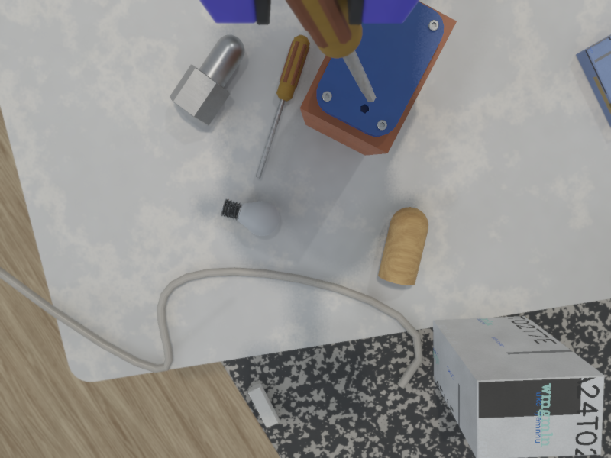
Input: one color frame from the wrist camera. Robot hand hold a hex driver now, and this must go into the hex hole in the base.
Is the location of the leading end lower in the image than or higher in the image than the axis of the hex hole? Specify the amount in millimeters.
lower, 1.2 mm
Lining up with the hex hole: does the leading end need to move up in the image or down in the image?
up
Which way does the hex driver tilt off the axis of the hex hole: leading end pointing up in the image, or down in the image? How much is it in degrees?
down, 8°
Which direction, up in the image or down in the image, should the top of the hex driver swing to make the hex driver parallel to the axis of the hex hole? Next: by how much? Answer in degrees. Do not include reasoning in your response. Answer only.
down, 8°
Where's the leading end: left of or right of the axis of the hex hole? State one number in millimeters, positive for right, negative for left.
-2.4
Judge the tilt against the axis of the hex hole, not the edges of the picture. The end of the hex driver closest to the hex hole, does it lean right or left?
It leans right.
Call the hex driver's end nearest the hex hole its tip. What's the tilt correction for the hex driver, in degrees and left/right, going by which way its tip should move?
14° left
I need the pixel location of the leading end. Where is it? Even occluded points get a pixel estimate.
(370, 97)
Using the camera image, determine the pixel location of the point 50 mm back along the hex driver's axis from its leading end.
(342, 40)
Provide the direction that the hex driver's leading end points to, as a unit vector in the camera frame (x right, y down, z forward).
[0.26, -0.01, 0.97]
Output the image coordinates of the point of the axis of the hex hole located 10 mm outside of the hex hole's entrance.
(367, 106)
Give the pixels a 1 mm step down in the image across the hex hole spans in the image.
2.5
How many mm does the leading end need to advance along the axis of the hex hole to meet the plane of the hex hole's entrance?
Unclear from nearly end-on: about 34 to 56 mm. A side view would settle it.
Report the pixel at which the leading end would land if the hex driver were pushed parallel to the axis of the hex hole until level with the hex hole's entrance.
(359, 111)
